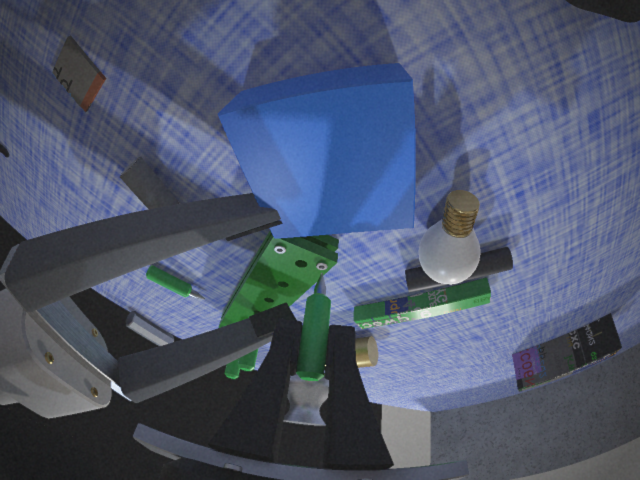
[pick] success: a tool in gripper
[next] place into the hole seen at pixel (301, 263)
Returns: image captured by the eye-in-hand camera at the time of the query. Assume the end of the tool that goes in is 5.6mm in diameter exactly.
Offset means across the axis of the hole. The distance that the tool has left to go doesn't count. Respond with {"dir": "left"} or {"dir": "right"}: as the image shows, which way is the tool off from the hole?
{"dir": "right"}
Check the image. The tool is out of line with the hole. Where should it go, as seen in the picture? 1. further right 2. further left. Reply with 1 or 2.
2
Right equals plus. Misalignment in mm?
10.7 mm
